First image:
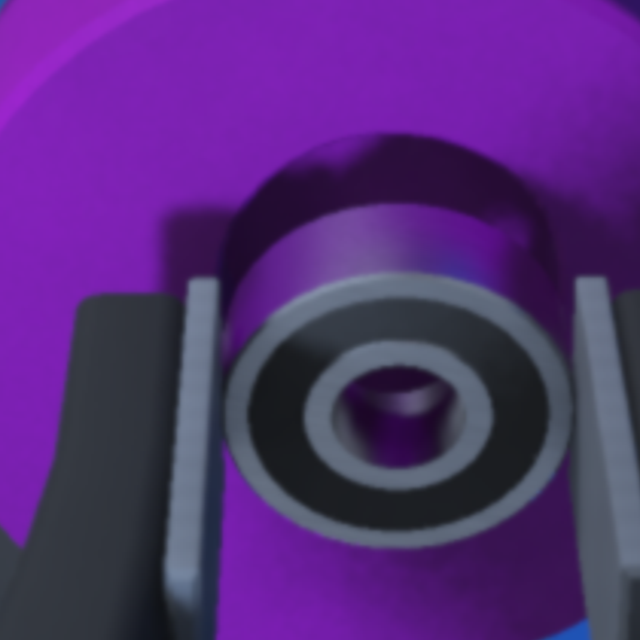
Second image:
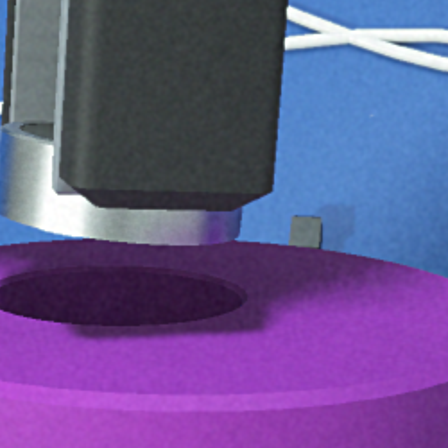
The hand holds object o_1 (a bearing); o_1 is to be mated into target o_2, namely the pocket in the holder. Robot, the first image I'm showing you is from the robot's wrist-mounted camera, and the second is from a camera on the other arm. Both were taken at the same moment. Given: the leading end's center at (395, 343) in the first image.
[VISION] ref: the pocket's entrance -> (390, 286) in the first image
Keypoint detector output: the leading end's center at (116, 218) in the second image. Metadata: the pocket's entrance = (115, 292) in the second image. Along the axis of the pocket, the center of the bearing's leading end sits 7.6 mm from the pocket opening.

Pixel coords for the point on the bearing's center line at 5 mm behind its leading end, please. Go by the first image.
(397, 388)

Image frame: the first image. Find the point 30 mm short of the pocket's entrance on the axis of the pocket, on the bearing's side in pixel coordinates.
(412, 540)

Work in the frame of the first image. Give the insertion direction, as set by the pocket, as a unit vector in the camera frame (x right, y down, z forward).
[-0.01, -0.38, 0.92]

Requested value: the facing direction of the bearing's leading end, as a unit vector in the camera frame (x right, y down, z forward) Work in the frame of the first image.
[0.01, -0.47, 0.88]

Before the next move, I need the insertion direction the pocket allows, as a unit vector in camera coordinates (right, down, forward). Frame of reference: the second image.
[-0.02, 0.99, 0.12]

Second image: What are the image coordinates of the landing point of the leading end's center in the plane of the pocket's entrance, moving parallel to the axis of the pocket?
(115, 292)

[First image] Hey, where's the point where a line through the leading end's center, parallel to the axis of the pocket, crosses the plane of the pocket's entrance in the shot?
(390, 286)

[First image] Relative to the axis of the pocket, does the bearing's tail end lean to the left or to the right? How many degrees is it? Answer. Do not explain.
2° left

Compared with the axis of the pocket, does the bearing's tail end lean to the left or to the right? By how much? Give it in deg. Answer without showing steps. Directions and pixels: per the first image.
2° left

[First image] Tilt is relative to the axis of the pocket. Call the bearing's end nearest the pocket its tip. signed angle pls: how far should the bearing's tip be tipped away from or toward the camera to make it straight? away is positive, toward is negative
+6°

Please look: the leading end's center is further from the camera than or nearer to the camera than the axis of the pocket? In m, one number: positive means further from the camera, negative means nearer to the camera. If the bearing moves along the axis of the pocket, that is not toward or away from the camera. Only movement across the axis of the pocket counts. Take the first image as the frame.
0.0000
